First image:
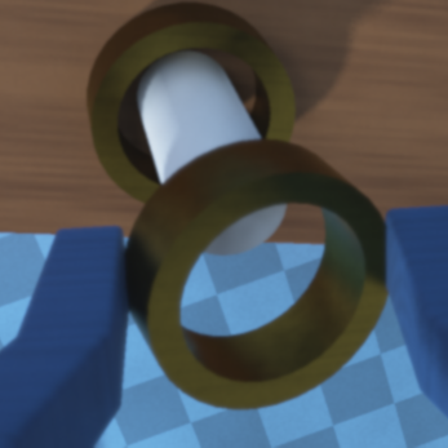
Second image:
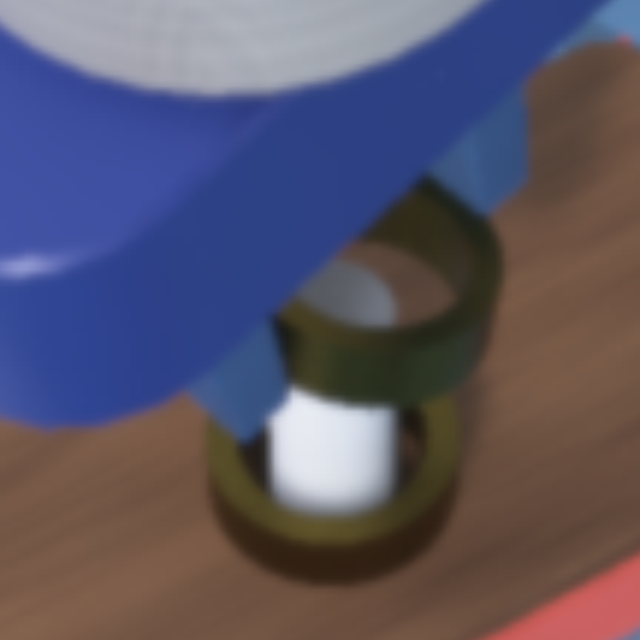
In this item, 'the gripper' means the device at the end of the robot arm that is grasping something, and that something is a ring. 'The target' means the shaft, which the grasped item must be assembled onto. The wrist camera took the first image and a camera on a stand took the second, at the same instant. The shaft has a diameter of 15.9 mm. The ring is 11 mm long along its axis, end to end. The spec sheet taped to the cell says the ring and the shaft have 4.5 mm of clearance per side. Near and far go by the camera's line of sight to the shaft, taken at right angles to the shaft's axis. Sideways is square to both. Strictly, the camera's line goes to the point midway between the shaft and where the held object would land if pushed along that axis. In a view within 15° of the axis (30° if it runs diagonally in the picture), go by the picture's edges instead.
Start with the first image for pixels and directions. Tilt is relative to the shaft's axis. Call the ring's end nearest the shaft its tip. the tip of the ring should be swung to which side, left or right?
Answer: right
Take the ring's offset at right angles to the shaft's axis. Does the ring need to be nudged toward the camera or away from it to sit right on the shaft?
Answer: Toward it
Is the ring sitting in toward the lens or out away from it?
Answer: out
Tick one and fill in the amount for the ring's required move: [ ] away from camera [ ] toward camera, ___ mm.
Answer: Toward camera, 5.0 mm
